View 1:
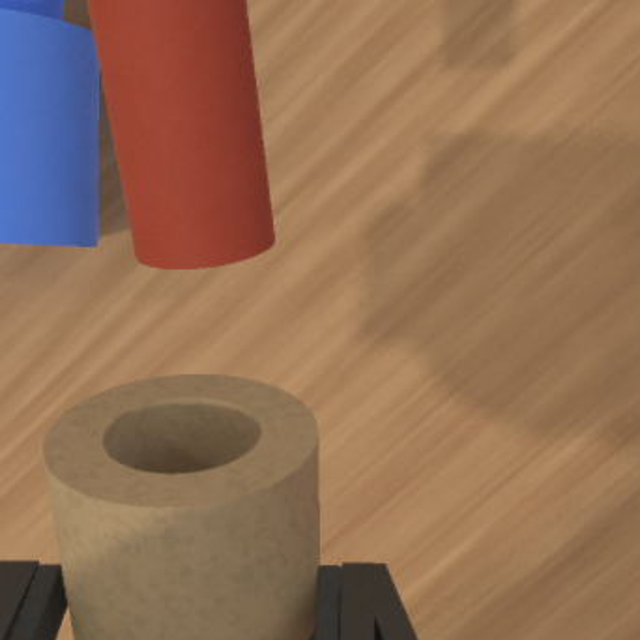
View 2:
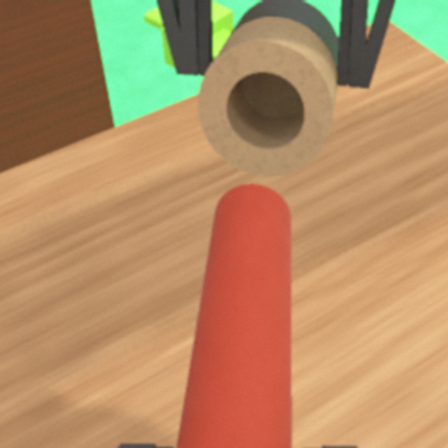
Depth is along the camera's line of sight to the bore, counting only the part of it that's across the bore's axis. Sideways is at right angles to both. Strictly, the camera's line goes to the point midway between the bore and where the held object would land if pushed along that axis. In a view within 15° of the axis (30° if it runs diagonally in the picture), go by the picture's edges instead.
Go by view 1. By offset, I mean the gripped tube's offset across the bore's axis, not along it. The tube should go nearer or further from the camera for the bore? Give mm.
Nearer, 14.0 mm.
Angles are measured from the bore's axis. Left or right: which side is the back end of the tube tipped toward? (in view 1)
Left
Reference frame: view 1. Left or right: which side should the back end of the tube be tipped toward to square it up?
Right
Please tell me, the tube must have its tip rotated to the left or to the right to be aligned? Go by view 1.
To the left.
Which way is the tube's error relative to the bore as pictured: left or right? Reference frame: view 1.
Right
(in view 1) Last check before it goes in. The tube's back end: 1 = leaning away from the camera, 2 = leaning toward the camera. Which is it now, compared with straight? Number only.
1
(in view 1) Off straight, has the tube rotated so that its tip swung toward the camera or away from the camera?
Toward the camera
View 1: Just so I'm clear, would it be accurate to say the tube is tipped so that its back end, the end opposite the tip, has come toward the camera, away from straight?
No
